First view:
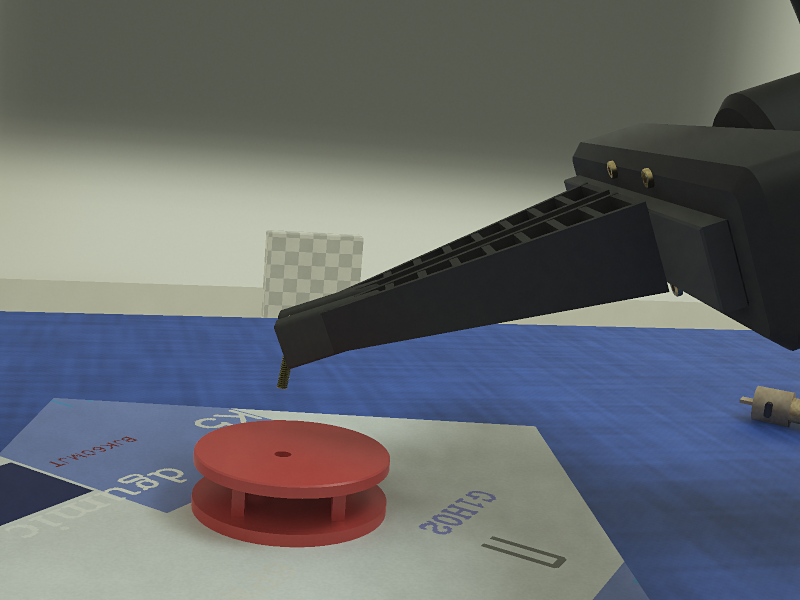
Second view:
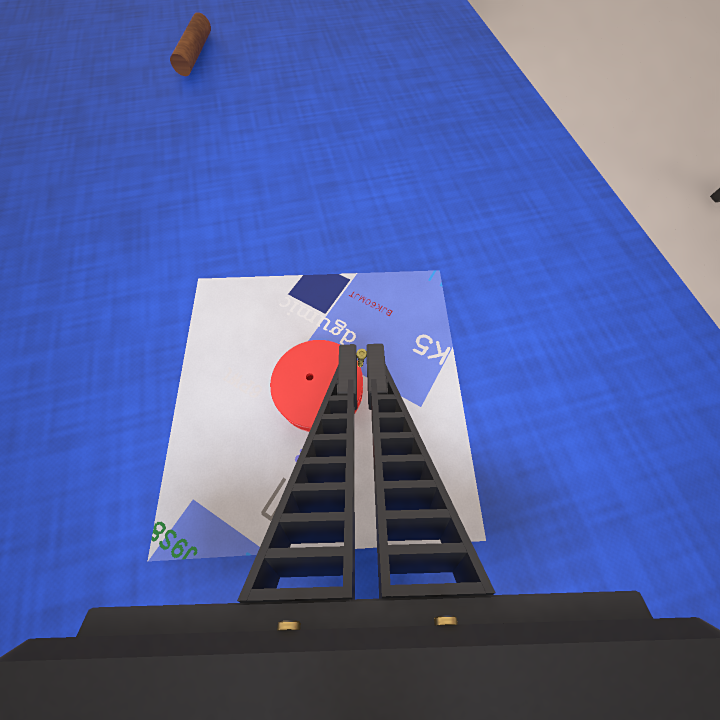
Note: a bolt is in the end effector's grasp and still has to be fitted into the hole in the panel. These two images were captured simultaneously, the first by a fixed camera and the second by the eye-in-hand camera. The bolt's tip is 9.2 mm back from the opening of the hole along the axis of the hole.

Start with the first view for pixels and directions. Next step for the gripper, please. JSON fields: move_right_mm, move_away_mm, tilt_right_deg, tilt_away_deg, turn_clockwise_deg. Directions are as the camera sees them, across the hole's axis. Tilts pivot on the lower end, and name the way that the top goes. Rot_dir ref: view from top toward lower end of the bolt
{"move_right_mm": 1.3, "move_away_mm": -26.6, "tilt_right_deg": -8, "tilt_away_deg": -2, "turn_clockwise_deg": 0}
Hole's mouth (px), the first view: [282, 454]
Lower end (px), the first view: [281, 387]
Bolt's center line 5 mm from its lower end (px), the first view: [285, 369]
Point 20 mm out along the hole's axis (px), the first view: [287, 374]
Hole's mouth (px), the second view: [309, 376]
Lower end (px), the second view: [360, 364]
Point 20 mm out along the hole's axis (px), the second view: [303, 362]
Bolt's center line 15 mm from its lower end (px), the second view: [361, 356]
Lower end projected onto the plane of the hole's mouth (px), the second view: [360, 370]
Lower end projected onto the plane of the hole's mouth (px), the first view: [279, 420]
